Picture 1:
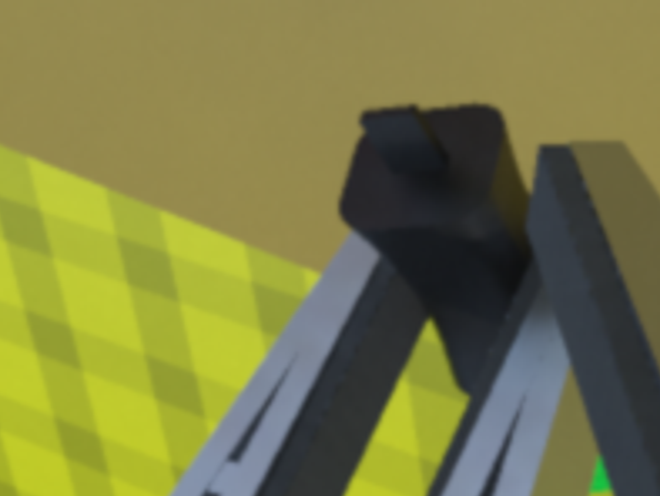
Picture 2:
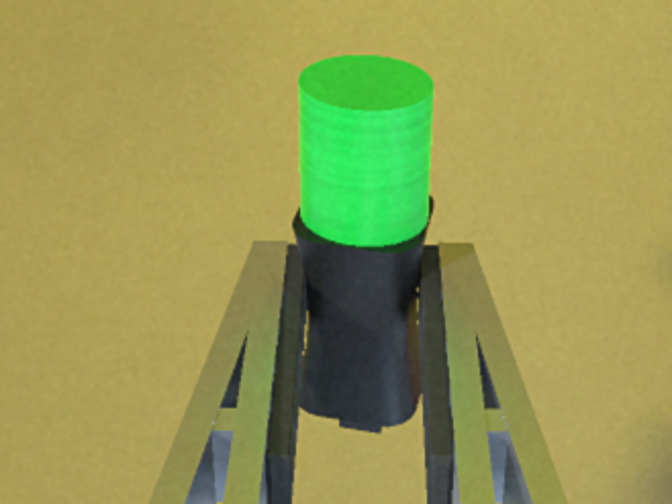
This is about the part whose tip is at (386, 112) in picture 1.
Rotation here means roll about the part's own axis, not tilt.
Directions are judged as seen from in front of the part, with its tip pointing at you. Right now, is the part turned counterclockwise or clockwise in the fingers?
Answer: counterclockwise
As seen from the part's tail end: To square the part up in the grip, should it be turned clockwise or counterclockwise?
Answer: counterclockwise
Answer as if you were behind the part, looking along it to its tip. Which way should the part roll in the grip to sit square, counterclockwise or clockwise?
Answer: counterclockwise
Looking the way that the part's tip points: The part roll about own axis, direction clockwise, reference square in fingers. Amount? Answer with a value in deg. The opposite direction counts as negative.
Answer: +13
